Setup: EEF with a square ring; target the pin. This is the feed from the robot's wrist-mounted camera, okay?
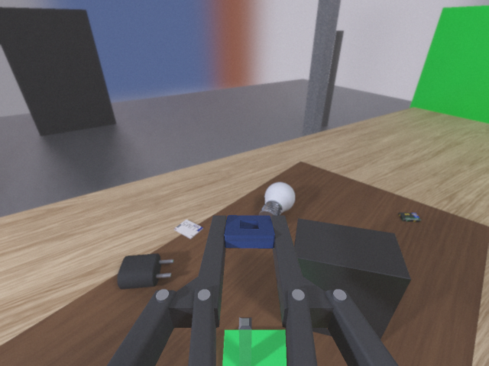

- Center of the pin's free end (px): (245, 321)
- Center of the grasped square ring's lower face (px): (249, 236)
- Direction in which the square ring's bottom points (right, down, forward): [-0.01, 0.96, 0.27]
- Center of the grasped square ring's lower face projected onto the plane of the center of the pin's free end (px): (247, 322)

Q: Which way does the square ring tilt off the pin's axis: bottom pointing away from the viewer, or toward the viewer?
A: Toward

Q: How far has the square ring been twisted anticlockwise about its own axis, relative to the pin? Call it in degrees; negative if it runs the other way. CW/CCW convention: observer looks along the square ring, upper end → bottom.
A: 0

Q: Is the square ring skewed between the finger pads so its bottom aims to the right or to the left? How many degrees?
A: 1° left

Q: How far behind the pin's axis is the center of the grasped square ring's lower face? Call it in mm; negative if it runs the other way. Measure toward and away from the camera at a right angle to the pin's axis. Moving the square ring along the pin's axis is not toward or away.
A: -0.7
